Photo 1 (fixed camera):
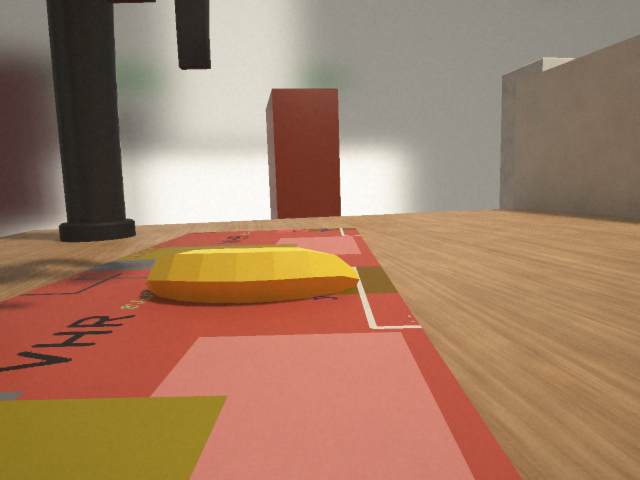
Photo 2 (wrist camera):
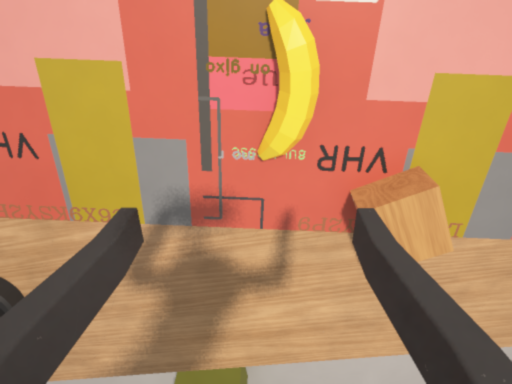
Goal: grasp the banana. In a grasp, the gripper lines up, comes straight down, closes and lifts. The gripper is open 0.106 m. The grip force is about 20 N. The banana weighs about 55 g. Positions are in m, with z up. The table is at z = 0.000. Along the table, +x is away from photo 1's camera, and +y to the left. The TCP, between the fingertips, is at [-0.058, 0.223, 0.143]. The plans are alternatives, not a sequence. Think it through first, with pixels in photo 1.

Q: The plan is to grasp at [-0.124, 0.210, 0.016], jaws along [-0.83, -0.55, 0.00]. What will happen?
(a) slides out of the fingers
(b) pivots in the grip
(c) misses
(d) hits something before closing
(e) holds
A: Open fingertips: [145, 268] and [210, 311]
Their height above the table: 0.016 m
Way in: a finger hits the banana at [162, 260].
Answer: d

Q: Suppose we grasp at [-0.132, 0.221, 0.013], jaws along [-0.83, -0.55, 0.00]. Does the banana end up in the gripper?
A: Open fingertips: [117, 277] and [170, 328]
Their height above the table: 0.013 m
Way in: clear.
Between the pads: nothing. They close 0.005 m to the side of it.
Answer: No
